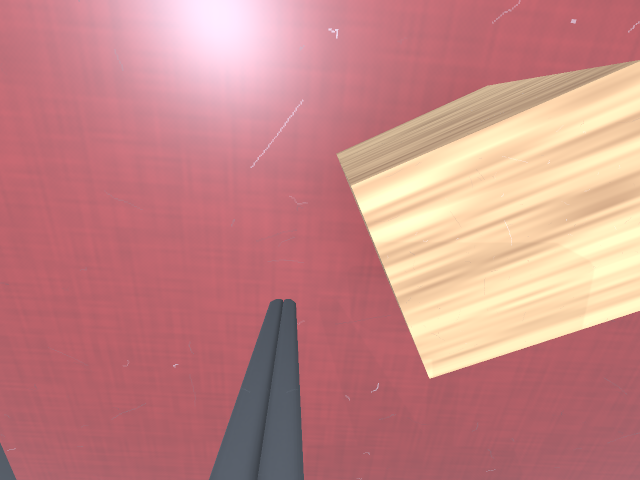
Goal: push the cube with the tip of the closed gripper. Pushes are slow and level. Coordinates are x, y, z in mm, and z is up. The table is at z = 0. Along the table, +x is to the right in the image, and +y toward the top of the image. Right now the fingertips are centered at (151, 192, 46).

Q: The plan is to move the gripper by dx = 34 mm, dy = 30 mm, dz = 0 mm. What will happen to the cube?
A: It slides, and turns clockwise by about 10° (seen from above).
